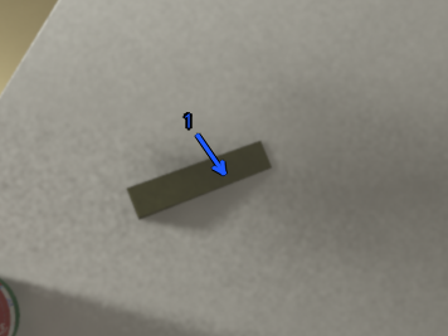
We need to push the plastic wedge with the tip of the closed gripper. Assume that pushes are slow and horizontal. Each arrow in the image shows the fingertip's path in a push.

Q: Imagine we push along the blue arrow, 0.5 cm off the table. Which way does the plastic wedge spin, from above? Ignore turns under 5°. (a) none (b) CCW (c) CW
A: c
